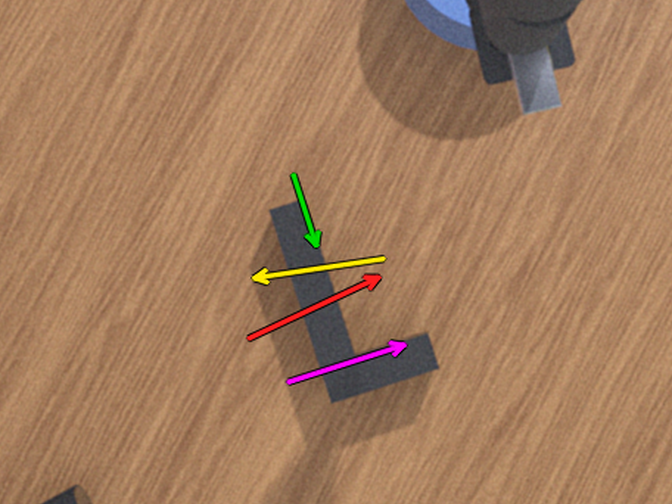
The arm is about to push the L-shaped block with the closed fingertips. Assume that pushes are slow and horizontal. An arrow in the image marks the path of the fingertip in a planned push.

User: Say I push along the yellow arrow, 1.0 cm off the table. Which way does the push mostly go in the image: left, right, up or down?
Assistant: left

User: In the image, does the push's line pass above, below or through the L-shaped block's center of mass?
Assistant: Above it

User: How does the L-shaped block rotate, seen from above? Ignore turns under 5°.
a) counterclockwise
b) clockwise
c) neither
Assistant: a
